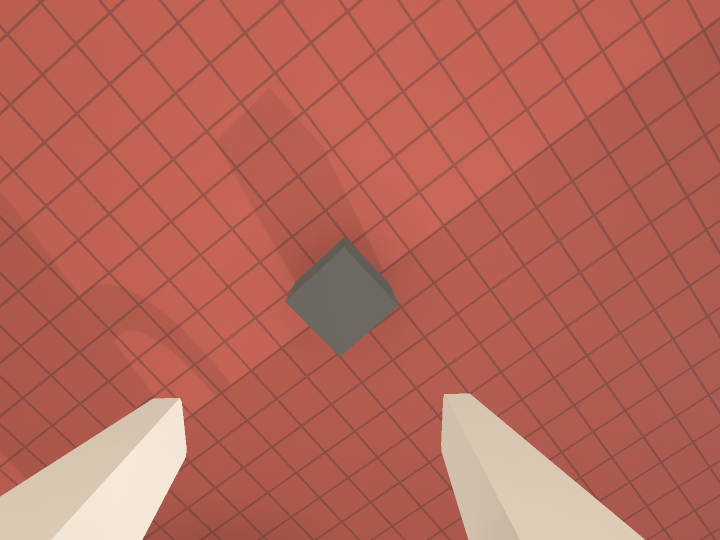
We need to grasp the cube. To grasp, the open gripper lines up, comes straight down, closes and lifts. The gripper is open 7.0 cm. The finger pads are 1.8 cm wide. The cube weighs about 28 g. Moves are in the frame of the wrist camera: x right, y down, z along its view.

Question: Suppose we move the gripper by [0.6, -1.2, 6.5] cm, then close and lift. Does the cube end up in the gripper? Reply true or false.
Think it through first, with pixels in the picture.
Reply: Open fingertips: [261, 341] and [425, 339]
Their height above the table: 2.0 cm
Way in: clear.
The fingers overlap it by 1.1 cm from their tips.
They meet a corner or a slope.
That's too steep for friction to hold.
Answer: false
